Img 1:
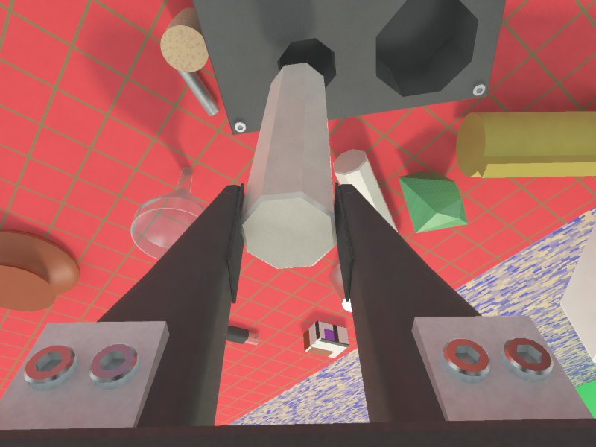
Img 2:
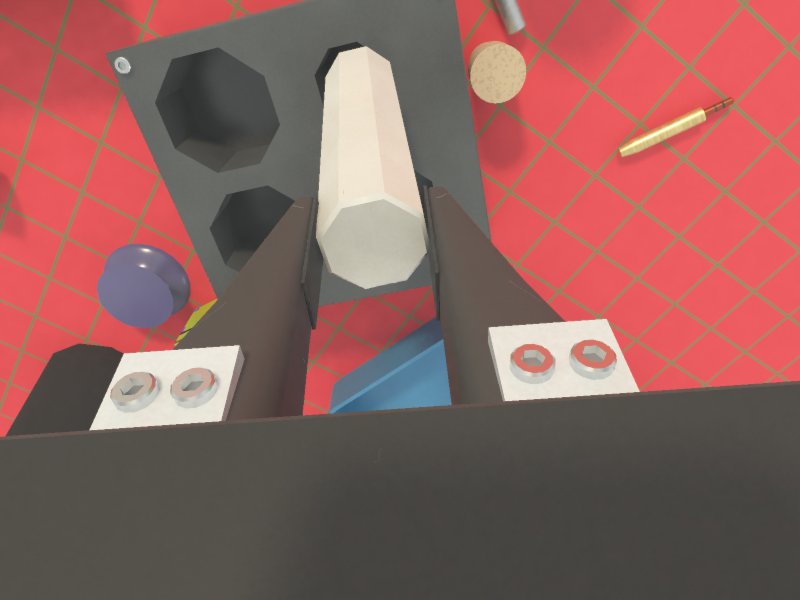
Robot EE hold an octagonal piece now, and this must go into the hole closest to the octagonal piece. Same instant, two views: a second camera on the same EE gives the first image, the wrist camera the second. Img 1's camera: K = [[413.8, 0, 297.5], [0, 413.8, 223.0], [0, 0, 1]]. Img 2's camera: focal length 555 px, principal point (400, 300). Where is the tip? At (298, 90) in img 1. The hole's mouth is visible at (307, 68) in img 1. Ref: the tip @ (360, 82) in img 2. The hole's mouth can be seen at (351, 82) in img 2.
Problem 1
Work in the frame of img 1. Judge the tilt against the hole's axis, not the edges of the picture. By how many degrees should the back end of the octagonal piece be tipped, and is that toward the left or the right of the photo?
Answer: 3°, toward the right.
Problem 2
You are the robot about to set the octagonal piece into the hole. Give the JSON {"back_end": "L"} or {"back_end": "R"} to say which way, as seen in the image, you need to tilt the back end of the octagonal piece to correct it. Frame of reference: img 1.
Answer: {"back_end": "R"}
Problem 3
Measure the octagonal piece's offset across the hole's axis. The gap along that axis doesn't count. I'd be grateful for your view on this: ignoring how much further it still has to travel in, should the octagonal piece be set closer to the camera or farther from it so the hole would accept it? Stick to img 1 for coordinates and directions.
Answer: closer
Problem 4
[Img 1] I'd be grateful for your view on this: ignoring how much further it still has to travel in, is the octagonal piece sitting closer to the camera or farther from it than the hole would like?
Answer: farther
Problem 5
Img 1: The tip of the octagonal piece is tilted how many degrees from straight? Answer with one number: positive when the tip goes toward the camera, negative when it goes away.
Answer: -9°
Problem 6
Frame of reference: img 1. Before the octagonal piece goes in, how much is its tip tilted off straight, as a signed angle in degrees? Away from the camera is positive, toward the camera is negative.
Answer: +9°
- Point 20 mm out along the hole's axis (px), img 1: (310, 89)
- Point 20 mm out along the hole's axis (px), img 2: (347, 92)
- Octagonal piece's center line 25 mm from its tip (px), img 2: (362, 107)
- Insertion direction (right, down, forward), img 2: [0.01, -0.52, 0.86]
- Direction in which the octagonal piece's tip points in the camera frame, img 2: [-0.08, -0.64, 0.77]
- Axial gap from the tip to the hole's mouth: 16.1 mm
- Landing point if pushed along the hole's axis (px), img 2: (363, 74)
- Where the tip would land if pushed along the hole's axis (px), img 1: (296, 73)
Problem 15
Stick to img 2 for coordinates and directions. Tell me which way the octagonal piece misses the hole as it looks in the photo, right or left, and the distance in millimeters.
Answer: Right, 4.7 millimeters
